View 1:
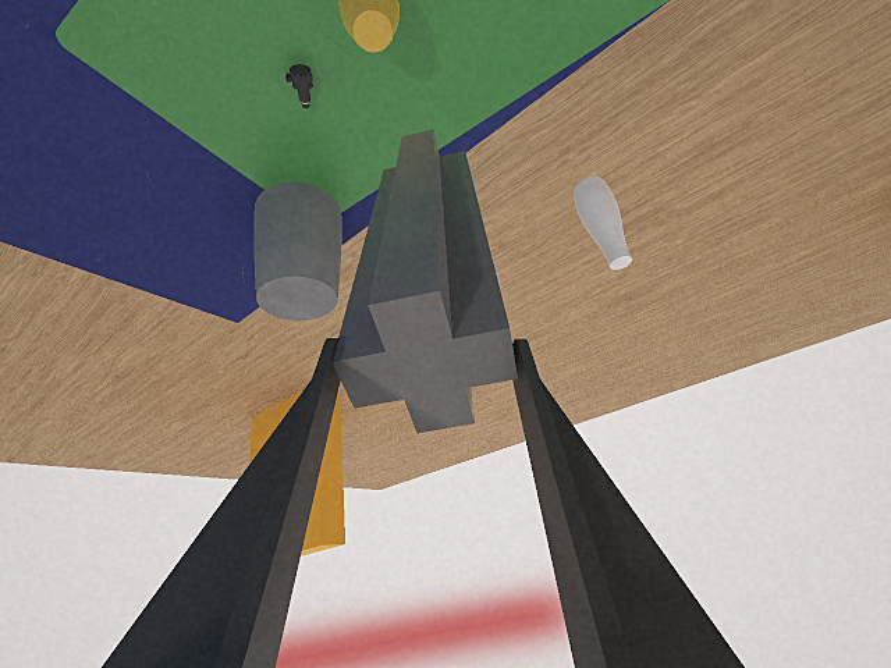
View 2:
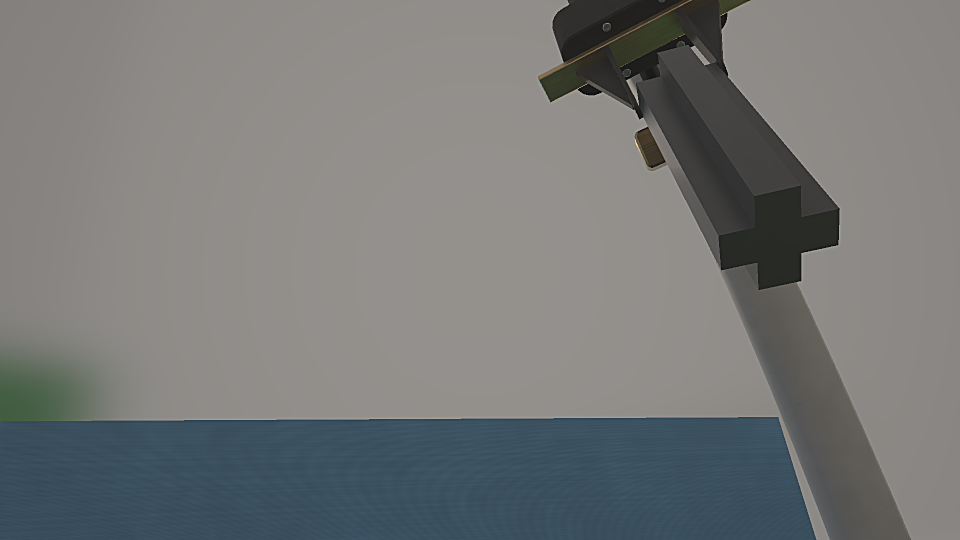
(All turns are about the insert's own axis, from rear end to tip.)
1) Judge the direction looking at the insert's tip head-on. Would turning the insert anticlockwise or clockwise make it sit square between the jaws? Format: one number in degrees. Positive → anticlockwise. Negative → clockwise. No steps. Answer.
14
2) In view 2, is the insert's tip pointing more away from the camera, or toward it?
Toward
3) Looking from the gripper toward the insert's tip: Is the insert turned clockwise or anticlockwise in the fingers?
Anticlockwise
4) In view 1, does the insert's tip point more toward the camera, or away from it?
Away
